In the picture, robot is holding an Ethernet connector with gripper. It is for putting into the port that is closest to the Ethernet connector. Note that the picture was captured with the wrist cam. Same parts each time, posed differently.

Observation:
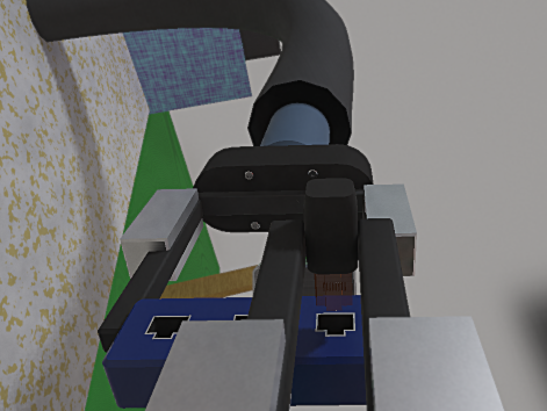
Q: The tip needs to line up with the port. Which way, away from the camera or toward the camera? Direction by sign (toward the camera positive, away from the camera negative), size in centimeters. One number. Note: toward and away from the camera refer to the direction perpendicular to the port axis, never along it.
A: 0.00
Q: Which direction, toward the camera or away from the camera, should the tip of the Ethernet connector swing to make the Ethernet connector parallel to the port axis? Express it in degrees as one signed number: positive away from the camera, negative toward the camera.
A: 0.0
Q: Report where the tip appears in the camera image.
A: (334, 299)
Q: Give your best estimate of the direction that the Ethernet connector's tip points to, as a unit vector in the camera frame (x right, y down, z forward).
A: [0.03, 0.90, 0.43]

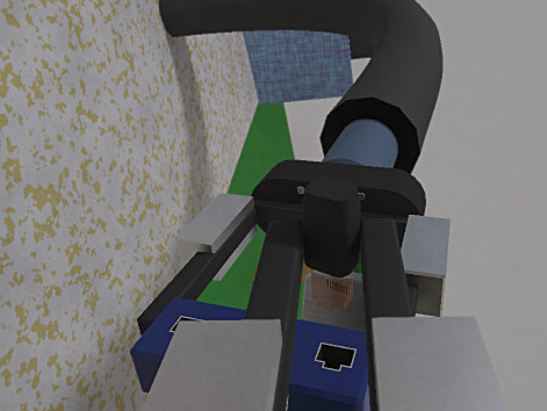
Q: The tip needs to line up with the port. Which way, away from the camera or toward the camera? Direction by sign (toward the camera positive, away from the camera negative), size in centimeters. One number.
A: 0.20
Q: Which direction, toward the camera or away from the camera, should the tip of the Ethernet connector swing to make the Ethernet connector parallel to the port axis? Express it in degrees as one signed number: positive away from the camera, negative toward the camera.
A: -1.0
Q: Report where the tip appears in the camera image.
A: (332, 298)
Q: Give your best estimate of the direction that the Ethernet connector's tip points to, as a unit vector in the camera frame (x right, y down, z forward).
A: [0.01, 0.90, 0.45]

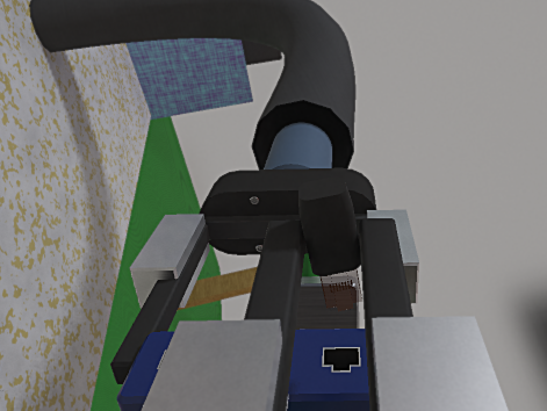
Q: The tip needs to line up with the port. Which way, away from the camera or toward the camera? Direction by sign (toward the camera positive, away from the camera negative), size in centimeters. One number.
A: 0.13
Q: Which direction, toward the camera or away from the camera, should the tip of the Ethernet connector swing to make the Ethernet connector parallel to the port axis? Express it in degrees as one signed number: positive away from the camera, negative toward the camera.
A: 0.2
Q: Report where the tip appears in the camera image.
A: (343, 298)
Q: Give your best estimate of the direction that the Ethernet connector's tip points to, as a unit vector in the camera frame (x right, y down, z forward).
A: [0.15, 0.89, 0.42]

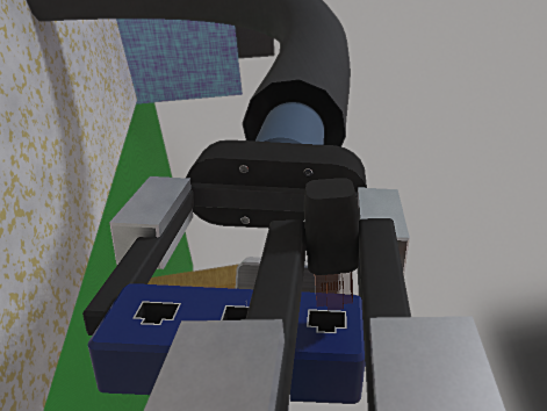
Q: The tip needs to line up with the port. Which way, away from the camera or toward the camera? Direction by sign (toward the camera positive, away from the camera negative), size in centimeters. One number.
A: 0.01
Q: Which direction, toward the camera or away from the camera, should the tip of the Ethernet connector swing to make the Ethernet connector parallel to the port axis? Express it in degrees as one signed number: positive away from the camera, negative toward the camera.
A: -2.0
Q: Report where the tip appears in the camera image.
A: (333, 298)
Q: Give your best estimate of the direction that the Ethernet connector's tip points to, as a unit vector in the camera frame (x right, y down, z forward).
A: [0.02, 0.89, 0.45]

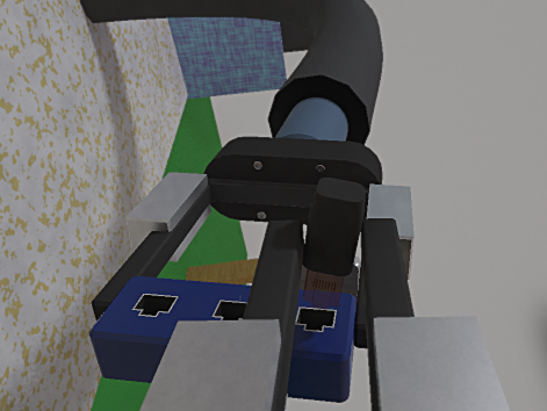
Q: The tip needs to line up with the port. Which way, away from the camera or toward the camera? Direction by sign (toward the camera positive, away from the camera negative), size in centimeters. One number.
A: -0.04
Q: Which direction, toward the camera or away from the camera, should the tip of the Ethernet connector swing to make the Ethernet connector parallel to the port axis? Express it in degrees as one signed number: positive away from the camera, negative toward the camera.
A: -1.8
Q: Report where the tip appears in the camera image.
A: (321, 297)
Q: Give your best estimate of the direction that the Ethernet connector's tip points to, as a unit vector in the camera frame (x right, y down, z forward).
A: [-0.15, 0.88, 0.45]

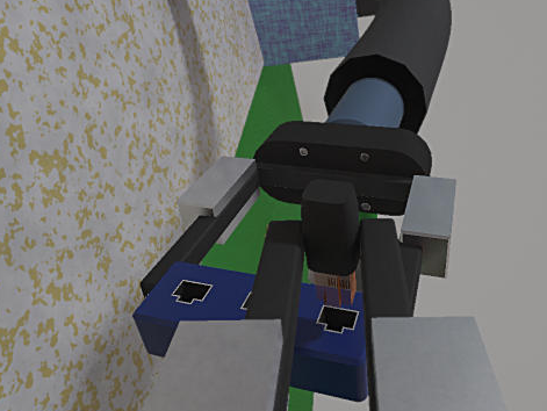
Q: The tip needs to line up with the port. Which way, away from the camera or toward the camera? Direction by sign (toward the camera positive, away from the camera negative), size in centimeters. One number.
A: 0.00
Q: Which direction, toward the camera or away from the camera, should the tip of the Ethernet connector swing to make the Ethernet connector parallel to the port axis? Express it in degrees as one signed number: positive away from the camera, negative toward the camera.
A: 0.1
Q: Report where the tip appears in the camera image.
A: (336, 295)
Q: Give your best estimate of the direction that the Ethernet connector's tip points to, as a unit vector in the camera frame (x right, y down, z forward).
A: [0.06, 0.86, 0.50]
